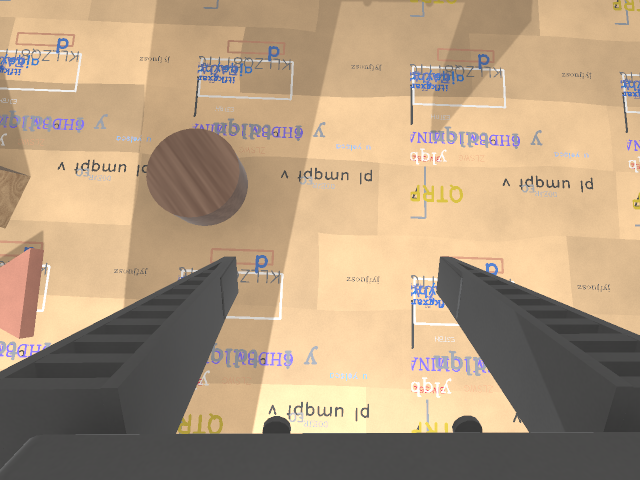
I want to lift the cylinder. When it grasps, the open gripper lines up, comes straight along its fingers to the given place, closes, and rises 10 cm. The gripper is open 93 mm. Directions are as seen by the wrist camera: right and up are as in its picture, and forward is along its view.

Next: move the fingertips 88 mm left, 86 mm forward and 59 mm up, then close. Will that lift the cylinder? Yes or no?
Yes

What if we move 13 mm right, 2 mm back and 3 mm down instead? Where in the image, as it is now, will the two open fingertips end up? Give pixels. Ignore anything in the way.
(264, 282) and (467, 282)

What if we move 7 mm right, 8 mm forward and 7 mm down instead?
(255, 286) and (446, 286)

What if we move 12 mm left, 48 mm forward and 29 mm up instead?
(236, 219) and (390, 219)

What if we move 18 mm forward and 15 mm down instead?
(245, 300) and (425, 300)
